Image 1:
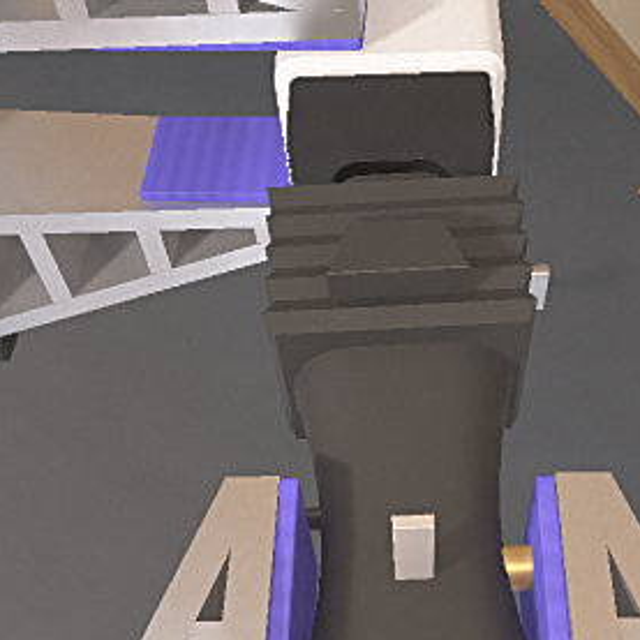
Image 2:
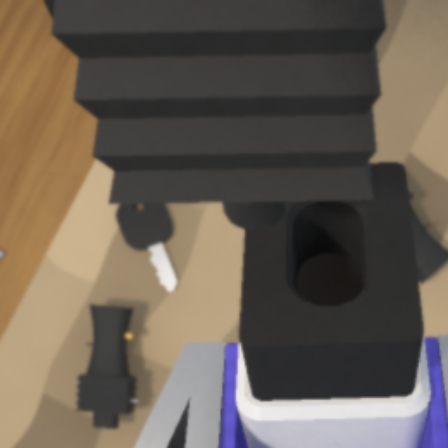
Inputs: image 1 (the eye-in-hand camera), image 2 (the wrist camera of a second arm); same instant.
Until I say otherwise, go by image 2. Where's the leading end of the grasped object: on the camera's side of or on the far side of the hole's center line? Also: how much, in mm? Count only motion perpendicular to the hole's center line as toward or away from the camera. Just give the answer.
0.5 mm to the far side
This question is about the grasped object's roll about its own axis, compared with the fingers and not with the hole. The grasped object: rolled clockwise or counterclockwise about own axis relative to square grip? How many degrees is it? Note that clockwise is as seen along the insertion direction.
0°
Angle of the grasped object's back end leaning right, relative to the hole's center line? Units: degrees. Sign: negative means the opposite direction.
2
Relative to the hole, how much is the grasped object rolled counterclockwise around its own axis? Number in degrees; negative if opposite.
0
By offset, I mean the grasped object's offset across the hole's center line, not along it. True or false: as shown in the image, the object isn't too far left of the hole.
False
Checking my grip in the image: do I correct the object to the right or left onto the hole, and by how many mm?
Right, 5.5 mm
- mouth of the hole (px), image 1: (391, 189)
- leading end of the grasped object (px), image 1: (392, 193)
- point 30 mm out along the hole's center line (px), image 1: (394, 420)
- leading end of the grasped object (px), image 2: (256, 183)
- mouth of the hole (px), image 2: (328, 246)
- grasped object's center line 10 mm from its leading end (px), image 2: (244, 60)
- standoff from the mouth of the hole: 7.0 mm
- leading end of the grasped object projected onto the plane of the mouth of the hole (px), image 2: (265, 247)
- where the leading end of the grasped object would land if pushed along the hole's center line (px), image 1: (391, 144)
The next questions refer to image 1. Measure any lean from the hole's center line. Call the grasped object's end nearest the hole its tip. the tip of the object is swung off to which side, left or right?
left
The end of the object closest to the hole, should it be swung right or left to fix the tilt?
It should be swung right.
